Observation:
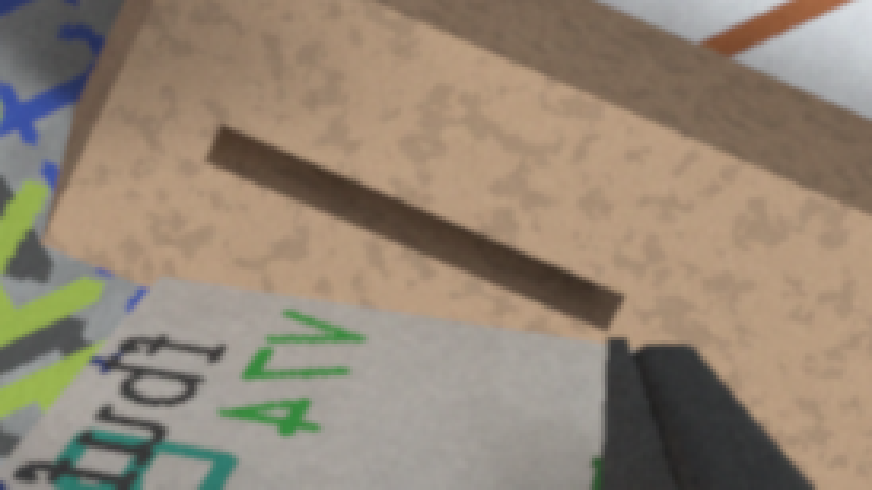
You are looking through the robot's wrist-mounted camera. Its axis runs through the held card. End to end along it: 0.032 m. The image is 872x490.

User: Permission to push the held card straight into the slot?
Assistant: No. Tilt the held card's back end 15° right and 9° to the far side, pivoting on its leading end. Roll it 24° clockwise, as seen from its back end. Move the held card 1.8 mm right and 0.9 mm to the far side. Then push it straight in.
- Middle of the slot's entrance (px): (415, 228)
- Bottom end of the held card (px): (392, 330)
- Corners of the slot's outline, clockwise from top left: (221, 123), (626, 295), (606, 332), (203, 161)
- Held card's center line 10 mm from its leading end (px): (341, 429)
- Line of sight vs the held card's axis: 28°
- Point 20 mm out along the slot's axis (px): (444, 465)
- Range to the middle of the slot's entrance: 10.9 cm
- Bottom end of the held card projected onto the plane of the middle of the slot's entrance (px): (382, 216)
